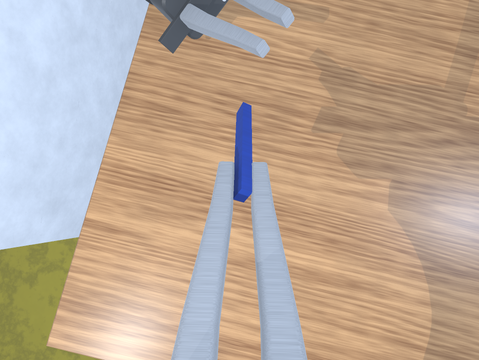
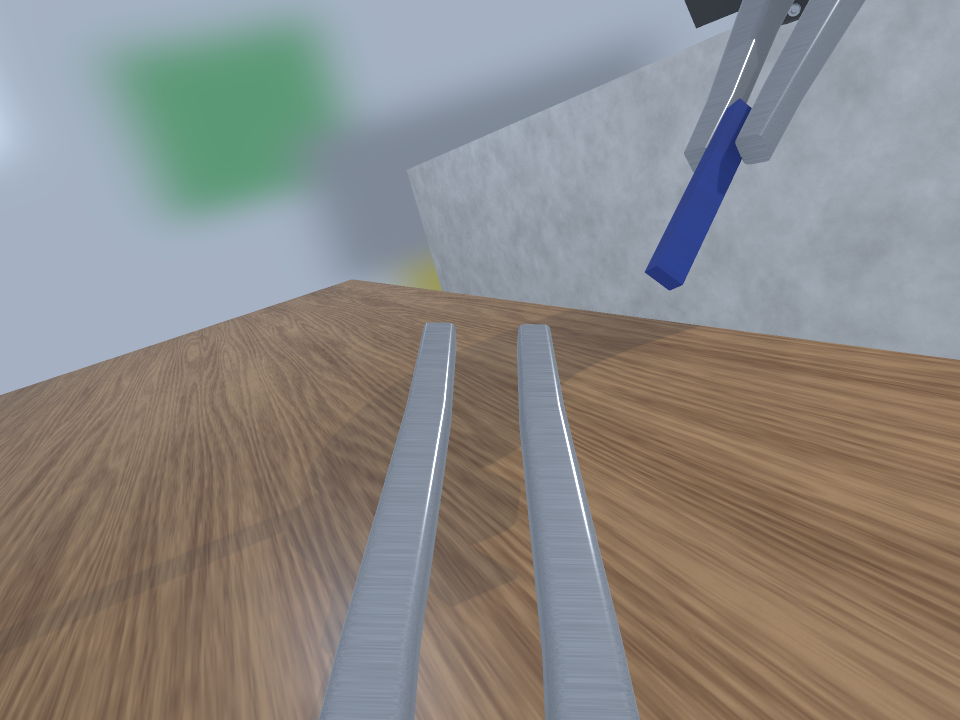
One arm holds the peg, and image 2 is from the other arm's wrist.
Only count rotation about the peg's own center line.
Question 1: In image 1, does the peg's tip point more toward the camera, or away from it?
Away
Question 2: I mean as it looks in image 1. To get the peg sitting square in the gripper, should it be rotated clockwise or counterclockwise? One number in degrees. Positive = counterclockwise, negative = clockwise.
+26
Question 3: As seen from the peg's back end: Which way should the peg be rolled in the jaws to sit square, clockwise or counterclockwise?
Counterclockwise
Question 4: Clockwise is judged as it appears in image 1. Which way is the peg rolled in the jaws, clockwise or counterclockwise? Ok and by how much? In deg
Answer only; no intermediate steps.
Clockwise, 26°
